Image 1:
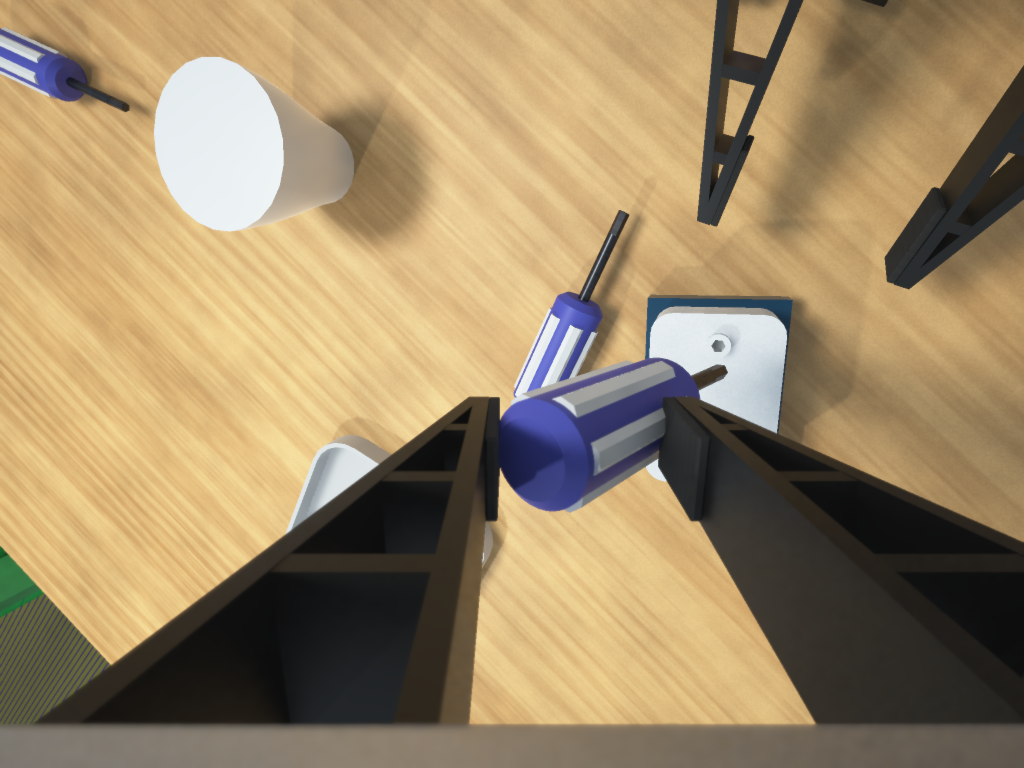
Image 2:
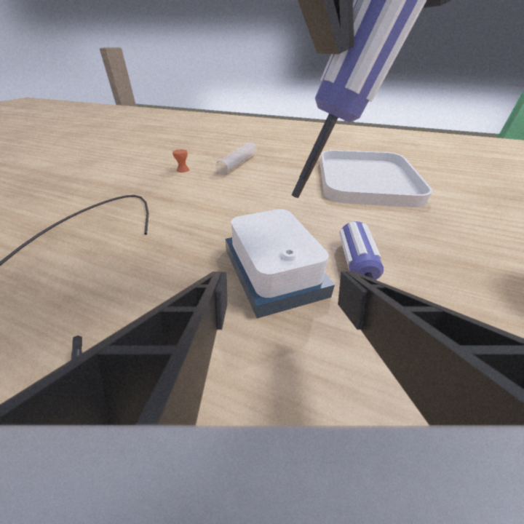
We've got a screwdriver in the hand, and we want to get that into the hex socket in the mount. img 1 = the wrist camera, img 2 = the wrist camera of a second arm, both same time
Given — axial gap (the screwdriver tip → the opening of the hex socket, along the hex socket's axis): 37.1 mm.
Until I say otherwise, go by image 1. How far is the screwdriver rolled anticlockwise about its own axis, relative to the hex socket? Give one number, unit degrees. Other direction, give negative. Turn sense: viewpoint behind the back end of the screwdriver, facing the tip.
-1
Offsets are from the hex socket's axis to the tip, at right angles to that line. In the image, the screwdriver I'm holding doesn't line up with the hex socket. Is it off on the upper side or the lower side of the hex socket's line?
lower
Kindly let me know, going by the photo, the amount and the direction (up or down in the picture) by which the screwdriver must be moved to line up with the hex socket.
Up, 0.9 mm
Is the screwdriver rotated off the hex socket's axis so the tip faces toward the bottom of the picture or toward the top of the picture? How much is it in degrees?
down, 1 degree
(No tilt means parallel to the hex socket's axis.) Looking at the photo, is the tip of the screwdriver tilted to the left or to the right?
To the right.
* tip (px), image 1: (720, 371)
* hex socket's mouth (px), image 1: (718, 346)
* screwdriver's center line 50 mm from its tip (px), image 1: (646, 405)
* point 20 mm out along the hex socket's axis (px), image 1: (719, 357)
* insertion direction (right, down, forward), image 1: [0.32, -0.25, 0.91]
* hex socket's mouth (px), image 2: (289, 252)
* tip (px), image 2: (294, 196)
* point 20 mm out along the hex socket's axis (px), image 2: (292, 224)
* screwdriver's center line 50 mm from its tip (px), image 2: (344, 91)
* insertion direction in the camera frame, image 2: [0.01, 0.76, 0.65]
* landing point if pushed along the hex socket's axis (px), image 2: (288, 251)
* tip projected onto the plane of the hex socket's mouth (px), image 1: (718, 348)
